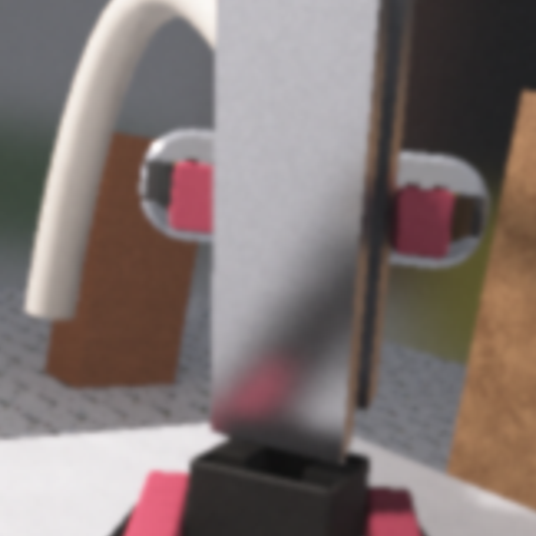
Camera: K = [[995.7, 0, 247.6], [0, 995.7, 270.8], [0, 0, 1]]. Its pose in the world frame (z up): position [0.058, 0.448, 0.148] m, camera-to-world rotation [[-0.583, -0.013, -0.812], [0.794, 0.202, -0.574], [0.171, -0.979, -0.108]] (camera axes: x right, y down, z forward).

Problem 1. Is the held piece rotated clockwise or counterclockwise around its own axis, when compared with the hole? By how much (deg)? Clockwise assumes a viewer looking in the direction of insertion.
1° counterclockwise
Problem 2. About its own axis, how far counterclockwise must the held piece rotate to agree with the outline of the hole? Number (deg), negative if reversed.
-1
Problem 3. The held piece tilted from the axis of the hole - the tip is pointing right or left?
right
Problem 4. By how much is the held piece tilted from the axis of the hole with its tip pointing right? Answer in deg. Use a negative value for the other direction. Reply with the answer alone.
3
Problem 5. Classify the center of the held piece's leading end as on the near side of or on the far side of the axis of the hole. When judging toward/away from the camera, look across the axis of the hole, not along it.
far side
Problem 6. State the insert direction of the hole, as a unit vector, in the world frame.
[-0.03, 0.06, -1.00]
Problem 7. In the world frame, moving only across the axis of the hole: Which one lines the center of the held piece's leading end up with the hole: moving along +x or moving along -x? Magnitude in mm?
6.9 mm +x
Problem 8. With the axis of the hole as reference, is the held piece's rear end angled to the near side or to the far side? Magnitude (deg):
20° to the near side
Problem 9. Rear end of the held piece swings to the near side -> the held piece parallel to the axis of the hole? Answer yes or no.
no
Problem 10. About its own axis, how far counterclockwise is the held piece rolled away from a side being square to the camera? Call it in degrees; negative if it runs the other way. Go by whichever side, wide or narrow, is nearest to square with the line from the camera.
-17
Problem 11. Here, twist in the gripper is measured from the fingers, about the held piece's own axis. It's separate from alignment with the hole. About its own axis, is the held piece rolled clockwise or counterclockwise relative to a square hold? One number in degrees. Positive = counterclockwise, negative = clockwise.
-15
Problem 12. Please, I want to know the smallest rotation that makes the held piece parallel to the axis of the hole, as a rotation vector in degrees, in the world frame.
[8, -19, -1]
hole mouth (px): (284, 457)
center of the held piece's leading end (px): (296, 417)
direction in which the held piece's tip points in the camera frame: [-0.03, 0.90, 0.43]
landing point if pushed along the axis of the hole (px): (292, 449)
